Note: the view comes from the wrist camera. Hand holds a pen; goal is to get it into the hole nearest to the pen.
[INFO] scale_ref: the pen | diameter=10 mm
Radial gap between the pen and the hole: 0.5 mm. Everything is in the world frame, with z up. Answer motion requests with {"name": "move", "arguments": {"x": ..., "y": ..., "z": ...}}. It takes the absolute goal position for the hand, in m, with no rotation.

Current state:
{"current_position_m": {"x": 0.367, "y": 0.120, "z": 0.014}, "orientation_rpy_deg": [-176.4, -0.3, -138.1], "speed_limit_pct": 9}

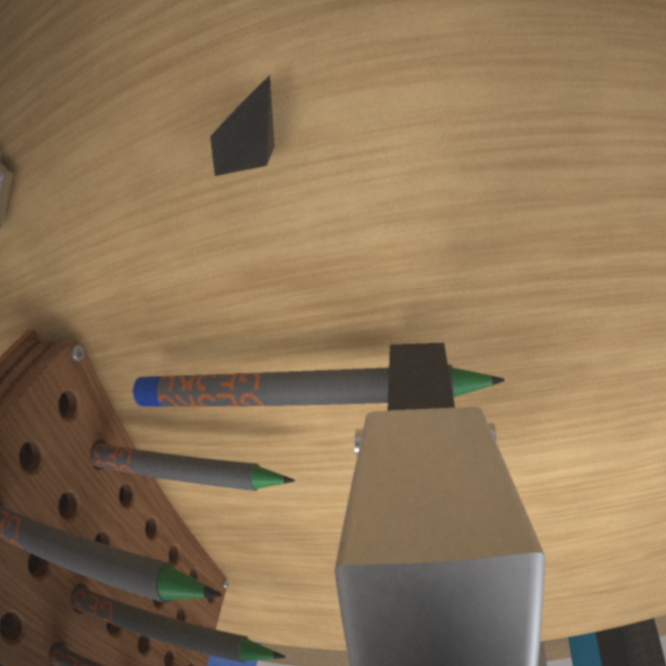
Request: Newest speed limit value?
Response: 9%
